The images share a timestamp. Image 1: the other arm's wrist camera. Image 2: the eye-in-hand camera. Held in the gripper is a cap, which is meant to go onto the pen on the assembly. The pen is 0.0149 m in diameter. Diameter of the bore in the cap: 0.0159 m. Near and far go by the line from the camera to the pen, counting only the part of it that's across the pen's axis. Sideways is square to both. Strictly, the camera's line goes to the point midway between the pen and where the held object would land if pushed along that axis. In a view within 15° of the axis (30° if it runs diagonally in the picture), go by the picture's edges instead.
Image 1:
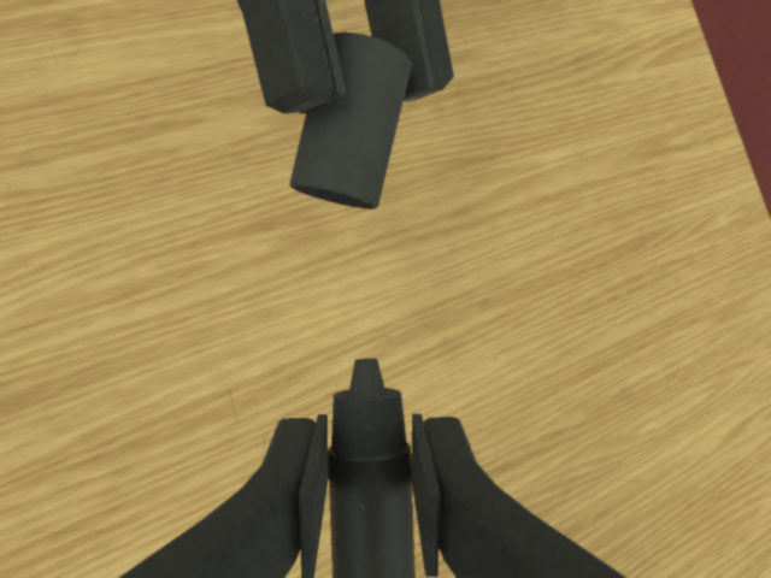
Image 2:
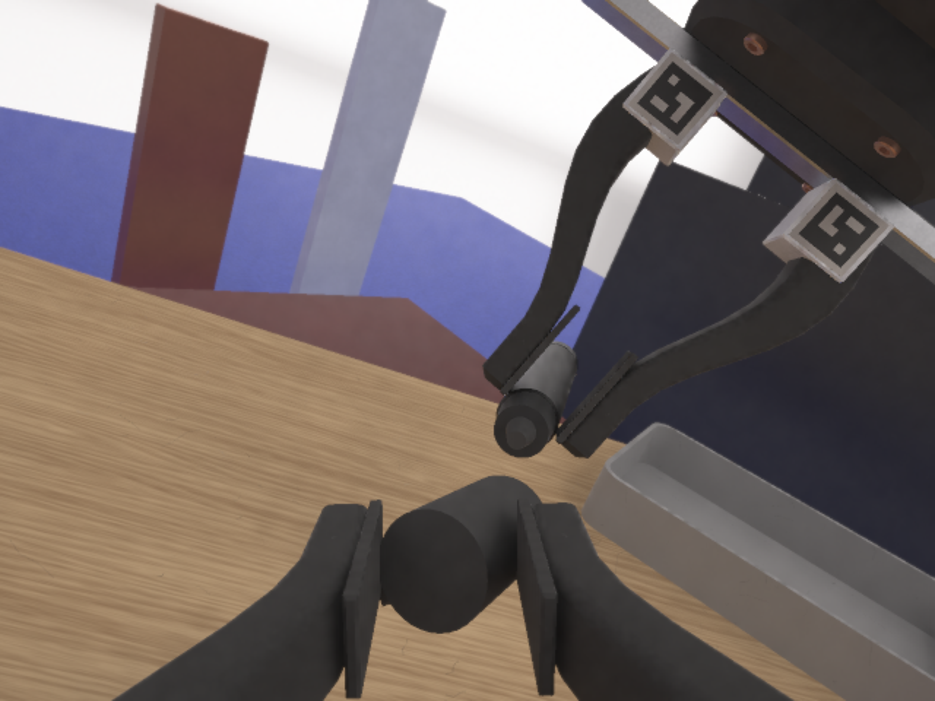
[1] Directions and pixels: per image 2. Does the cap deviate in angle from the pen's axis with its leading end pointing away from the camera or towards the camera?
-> Away

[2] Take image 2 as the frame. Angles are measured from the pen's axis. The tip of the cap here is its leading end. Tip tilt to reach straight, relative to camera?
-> 5° toward the camera.

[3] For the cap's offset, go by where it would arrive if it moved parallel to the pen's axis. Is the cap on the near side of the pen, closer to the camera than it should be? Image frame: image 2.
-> No

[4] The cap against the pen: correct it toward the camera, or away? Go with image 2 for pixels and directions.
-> toward the camera

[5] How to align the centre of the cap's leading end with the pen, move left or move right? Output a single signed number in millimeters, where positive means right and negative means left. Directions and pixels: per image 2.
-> -4.3

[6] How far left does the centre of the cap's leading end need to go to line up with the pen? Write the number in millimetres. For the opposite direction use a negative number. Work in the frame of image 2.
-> 4.3

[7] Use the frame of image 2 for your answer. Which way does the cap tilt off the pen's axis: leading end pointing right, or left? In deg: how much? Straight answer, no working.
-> Right, 14 deg

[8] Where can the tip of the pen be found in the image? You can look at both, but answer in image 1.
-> (366, 359)

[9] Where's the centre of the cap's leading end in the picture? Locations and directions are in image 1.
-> (333, 197)

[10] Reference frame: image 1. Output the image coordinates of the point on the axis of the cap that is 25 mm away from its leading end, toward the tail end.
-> (362, 74)

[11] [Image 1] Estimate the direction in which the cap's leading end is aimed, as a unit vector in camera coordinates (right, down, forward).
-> [-0.23, 0.97, 0.01]

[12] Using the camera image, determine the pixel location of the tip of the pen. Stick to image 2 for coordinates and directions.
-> (516, 440)

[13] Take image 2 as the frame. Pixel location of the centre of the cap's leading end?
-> (502, 523)

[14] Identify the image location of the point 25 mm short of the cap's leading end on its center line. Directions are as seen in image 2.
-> (442, 563)

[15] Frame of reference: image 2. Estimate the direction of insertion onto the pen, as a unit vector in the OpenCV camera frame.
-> [0.23, -0.19, 0.96]

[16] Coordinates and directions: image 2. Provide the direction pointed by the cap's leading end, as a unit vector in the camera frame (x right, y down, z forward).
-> [0.41, 0.00, 0.91]

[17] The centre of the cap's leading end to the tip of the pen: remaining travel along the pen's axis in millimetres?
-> 32.2 mm

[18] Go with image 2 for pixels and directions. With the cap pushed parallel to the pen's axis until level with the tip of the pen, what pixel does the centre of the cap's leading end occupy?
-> (527, 462)

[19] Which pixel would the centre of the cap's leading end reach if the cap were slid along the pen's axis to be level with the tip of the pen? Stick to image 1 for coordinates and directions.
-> (339, 359)
